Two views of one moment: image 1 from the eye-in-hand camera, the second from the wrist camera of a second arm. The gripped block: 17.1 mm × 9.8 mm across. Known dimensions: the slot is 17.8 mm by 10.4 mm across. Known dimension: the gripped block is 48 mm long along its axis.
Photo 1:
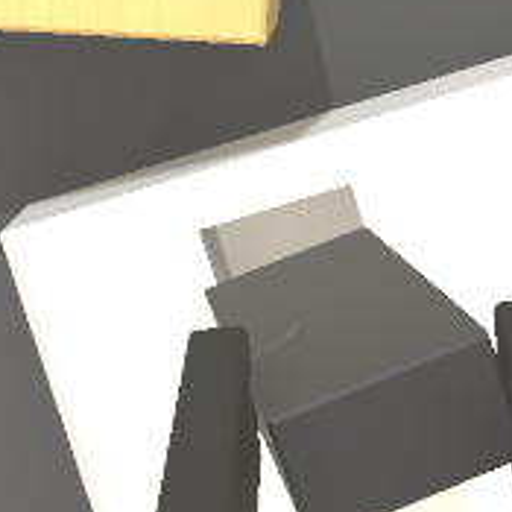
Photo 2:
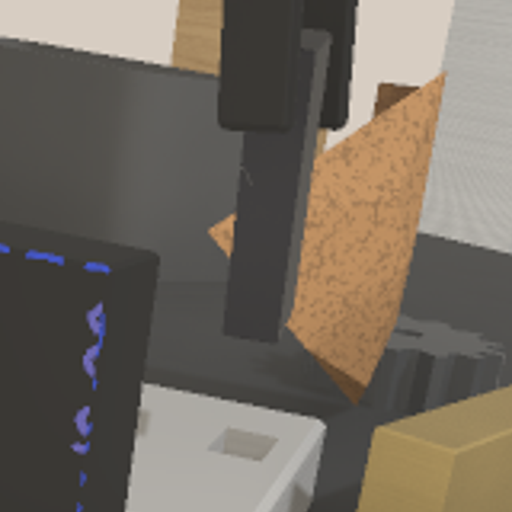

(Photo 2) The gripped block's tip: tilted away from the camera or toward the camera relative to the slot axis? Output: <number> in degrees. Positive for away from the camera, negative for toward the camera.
11
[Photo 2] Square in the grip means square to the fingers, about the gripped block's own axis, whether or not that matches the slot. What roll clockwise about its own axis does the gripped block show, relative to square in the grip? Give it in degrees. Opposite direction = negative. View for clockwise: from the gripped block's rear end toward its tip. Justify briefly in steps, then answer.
Across its tip, its midline runs from (234, 319) to (283, 327)
Square in the fingers, that would run from (236, 317) to (281, 329)
So it's rolled about 15° counterclockwise
Final answer: -15
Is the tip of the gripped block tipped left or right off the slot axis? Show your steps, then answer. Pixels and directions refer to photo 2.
Tip at (258, 323)
30 mm back along its center line: (279, 152)
If it were straight, that would be at (288, 147)
The difference has a component of 7.4 px left
At about 5.98 px/mm, that's 7.4 / 5.98 = 1.2 mm
Its rear end leans asin(1.2 / 30) = 2° that way, so its tip points right
Final answer: Right
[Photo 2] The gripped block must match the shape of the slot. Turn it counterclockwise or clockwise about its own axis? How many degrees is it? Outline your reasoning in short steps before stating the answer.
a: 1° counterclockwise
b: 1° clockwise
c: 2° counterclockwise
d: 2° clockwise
Across its tip, its midline runs from (234, 319) to (283, 327)
Matched to the slot, that would run from (234, 319) to (282, 327)
So it's rolled about 2° counterclockwise
Final answer: d
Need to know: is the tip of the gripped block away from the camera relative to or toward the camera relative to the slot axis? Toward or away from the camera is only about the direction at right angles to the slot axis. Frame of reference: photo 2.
Toward
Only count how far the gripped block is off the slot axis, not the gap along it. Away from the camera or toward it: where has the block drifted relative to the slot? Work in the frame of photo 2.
Toward it
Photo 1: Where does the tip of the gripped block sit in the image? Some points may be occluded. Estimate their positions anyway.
(301, 302)
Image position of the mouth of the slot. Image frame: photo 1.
(288, 250)
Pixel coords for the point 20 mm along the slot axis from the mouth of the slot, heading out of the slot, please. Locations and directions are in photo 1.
(280, 295)
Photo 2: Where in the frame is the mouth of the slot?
(243, 444)
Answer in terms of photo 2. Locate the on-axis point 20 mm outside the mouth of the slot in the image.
(261, 337)
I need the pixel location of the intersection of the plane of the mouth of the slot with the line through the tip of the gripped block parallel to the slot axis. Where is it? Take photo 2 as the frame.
(237, 446)
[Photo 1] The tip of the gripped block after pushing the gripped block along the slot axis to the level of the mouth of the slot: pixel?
(308, 251)
